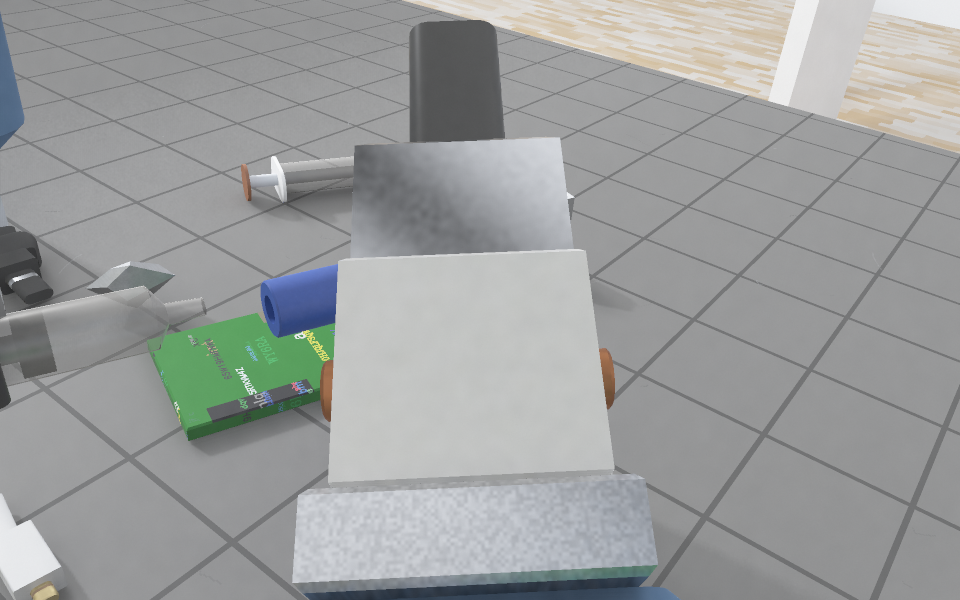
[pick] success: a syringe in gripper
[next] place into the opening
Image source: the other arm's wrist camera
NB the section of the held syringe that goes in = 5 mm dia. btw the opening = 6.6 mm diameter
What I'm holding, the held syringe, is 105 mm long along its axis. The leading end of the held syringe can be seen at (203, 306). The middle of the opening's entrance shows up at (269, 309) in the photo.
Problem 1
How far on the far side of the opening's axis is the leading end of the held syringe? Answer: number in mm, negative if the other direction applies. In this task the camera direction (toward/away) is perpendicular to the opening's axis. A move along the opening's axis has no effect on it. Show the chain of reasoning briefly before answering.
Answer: Tip at (203, 306), opening at (269, 309)
Gap along the axis ≈ 12.0 mm
Pushed straight in, it lands at (256, 294)
Its miss has a component of 9.1 px farther from the camera
Scale that way ≈ 1.05 px/mm
Offset = 9.1 / 1.05 = 8.7 mm
So: 8.7
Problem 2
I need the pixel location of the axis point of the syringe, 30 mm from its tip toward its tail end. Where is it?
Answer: (56, 339)
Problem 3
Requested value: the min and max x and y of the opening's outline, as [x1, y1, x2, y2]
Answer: [264, 295, 274, 324]
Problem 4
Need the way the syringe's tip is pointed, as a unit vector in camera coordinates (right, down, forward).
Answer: [0.85, -0.22, 0.48]
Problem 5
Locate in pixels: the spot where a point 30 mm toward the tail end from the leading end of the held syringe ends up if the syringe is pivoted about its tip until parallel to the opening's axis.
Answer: (57, 340)
